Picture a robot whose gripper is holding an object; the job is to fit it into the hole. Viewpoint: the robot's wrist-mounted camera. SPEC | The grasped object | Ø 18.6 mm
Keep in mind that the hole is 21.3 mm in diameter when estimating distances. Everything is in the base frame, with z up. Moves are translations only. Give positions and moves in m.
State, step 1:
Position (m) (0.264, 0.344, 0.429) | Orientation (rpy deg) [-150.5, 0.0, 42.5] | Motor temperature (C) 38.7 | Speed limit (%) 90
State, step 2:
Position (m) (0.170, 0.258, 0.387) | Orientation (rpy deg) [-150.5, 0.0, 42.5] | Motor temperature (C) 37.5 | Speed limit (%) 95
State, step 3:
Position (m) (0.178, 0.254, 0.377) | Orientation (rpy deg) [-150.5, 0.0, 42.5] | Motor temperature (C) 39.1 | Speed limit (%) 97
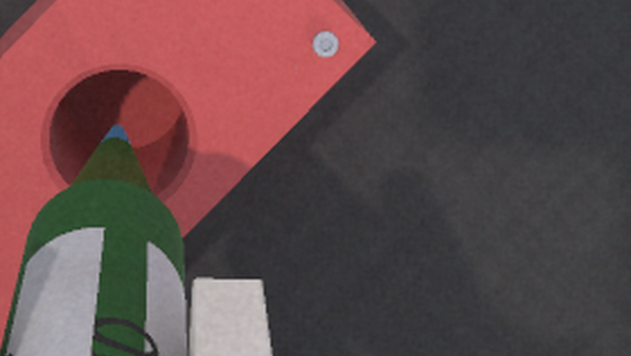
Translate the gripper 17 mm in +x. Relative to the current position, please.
(0.017, 0.000, 0.000)

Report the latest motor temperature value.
39.1 C
